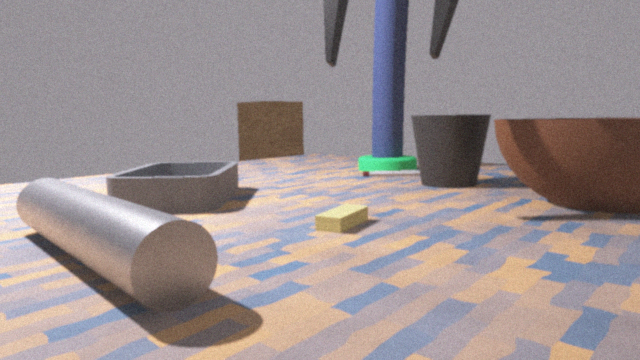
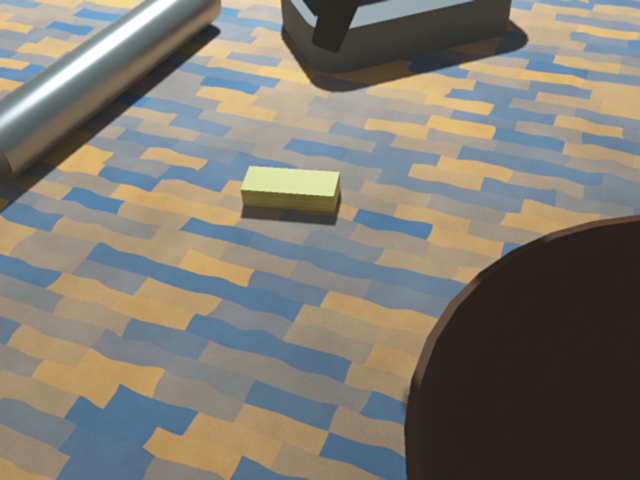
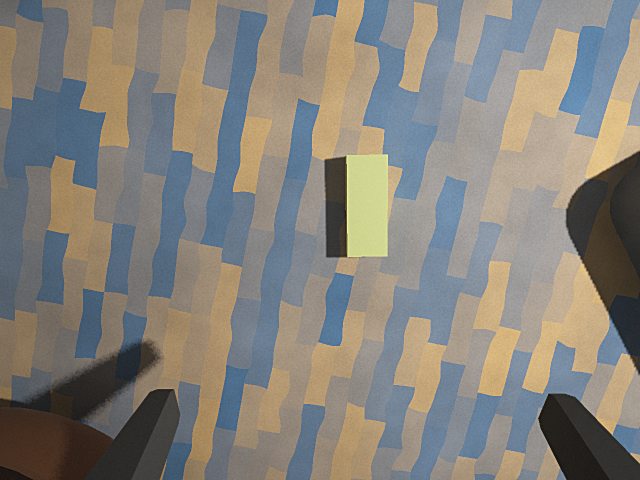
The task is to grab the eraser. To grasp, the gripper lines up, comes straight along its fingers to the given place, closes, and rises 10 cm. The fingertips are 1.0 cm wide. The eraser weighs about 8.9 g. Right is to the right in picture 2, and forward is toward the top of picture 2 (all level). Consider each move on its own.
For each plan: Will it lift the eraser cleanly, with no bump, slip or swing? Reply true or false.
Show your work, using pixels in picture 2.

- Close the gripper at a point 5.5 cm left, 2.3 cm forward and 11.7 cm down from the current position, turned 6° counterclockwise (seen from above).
Open fingertips: (237, 238) and (263, 141)
Their height above the table: 0.7 cm
Way in: clear.
The fingers overlap it by 0.6 cm from their tips.
Width at the pads: 1.9 cm
Once gripped, the pads press on it head-on.
Weight: about 8.9 g
Center of mass: (291, 188)
The pads can hold that.
Answer: true

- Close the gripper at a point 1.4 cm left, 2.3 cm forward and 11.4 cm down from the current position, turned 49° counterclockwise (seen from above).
Open fingertips: (282, 144) and (374, 217)
Their height above the table: 1.0 cm
Way in: clear.
The fingers overlap it by 0.3 cm from their tips.
They meet a corner or a slope.
That's too steep for friction to hold.
Answer: false

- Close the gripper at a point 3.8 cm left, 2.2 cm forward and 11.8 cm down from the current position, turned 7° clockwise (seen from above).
Open fingertips: (252, 237) and (305, 143)
Their height above the table: 0.6 cm
Way in: clear.
The fingers overlap it by 0.7 cm from their tips.
Width at the pads: 2.1 cm
Once gripped, the pads press on it head-on.
Weight: about 8.9 g
Center of mass: (291, 188)
The pads can hold that.
Answer: true
